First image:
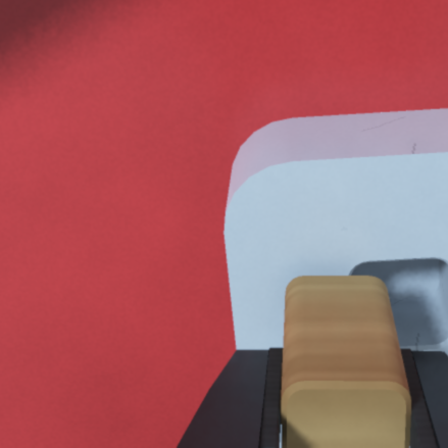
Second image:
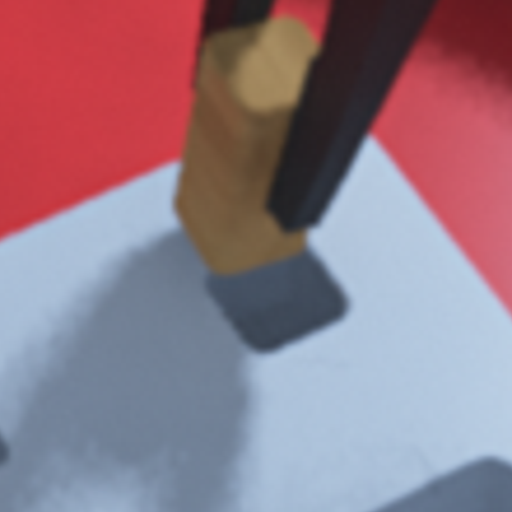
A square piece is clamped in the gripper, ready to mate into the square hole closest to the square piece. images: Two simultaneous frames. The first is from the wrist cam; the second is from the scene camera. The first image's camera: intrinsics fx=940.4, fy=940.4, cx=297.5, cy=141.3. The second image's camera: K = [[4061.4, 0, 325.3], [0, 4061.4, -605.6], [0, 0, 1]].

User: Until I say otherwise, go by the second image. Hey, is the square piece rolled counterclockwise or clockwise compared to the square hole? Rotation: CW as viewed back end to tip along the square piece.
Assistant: Clockwise
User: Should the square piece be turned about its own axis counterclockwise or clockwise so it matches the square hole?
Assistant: Counterclockwise
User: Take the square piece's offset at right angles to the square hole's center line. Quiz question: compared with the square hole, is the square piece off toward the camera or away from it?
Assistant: Away from it
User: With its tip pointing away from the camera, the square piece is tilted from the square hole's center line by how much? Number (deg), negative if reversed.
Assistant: -4
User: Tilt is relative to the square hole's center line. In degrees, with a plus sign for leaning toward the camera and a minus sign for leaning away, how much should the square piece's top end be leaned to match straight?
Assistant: +4°
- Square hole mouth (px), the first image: (402, 306)
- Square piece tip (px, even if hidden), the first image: (335, 320)
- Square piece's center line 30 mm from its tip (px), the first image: (344, 421)
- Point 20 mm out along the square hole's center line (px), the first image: (416, 380)
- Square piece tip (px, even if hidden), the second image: (238, 227)
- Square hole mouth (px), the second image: (277, 293)
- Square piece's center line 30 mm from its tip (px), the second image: (268, 86)
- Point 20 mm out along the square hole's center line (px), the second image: (282, 207)
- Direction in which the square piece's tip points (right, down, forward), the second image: [-0.16, 0.79, 0.59]
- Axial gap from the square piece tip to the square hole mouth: 3.0 mm
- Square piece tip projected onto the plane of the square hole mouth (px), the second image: (237, 239)
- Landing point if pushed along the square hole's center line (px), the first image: (335, 310)
